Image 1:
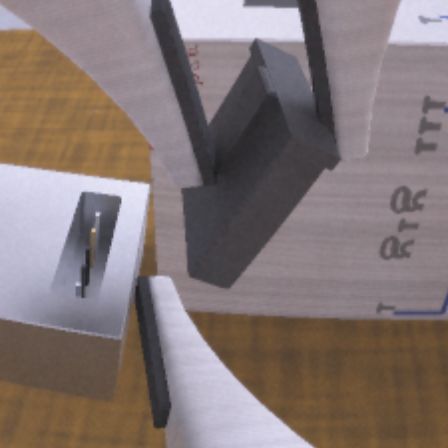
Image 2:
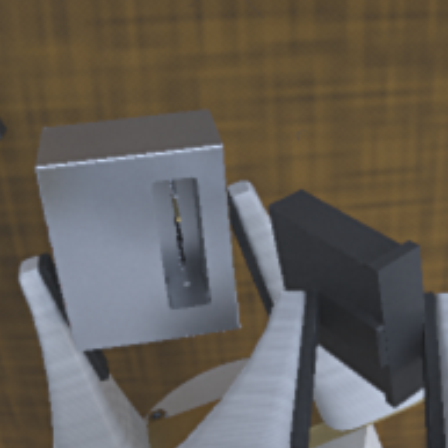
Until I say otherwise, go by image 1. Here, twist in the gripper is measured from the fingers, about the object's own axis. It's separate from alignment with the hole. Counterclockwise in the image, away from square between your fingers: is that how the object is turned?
Yes

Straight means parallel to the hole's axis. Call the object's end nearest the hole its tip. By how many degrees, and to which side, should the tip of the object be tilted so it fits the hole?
21° to the right

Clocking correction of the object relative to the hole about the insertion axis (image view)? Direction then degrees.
CW 7 deg

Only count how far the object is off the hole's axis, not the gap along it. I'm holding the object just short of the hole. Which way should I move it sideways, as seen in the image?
Left.

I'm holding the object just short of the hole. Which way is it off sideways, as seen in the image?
Right.

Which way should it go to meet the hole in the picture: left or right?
Left

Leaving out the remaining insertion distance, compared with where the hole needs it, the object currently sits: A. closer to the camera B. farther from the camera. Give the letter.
A

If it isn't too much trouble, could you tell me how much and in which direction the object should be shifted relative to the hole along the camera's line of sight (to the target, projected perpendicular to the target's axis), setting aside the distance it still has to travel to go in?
2 mm away from the camera
